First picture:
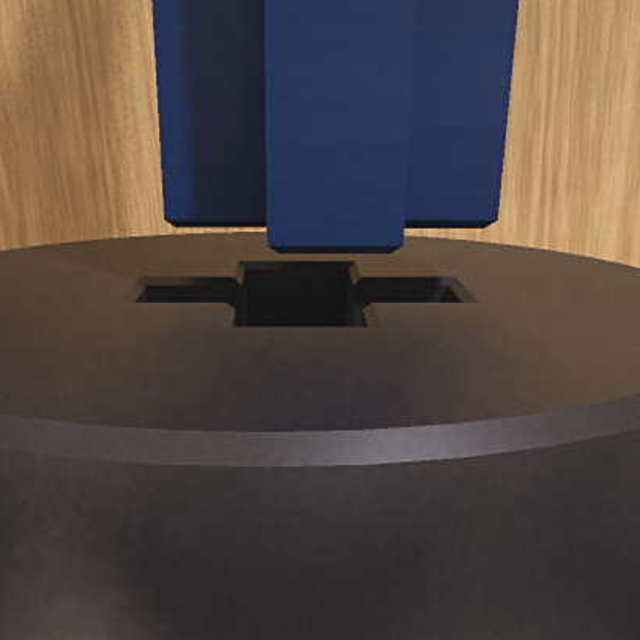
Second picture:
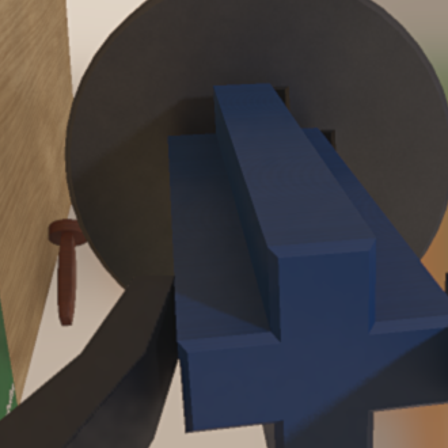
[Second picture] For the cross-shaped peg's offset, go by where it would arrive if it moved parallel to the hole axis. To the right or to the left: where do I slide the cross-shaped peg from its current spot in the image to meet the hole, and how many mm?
To the right, 4.3 mm
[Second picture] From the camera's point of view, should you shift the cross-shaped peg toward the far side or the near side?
The far side
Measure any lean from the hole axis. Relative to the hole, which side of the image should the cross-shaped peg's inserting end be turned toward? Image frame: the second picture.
Right
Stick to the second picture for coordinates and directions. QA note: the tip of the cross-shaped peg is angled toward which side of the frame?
Left
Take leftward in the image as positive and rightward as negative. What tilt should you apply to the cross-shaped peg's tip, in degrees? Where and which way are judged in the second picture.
-5°
